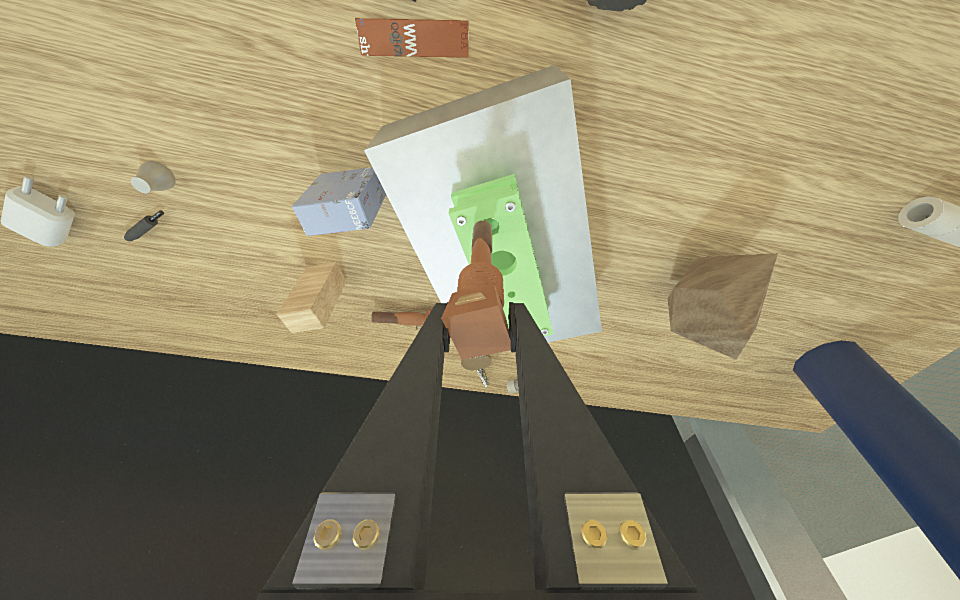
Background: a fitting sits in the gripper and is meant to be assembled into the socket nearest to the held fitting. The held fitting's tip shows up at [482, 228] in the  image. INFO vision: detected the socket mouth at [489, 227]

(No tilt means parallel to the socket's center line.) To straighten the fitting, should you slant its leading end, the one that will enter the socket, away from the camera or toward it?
toward
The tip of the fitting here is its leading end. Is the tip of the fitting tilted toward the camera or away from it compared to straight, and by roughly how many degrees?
Away from the camera, 2.3°
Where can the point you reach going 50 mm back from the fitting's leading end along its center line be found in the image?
[480, 282]
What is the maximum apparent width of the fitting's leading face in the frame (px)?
18 px
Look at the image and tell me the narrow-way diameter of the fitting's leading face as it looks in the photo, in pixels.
16 px
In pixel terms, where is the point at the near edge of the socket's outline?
[489, 218]
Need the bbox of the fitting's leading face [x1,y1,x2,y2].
[473, 220, 491, 236]
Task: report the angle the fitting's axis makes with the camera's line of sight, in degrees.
27.0°
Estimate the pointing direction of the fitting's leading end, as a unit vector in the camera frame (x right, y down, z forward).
[0.02, -0.62, 0.78]
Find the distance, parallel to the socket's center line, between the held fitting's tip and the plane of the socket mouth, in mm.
2.2 mm
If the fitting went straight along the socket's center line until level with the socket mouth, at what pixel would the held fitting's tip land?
[482, 226]
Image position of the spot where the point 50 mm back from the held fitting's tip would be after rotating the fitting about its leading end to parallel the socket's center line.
[483, 285]
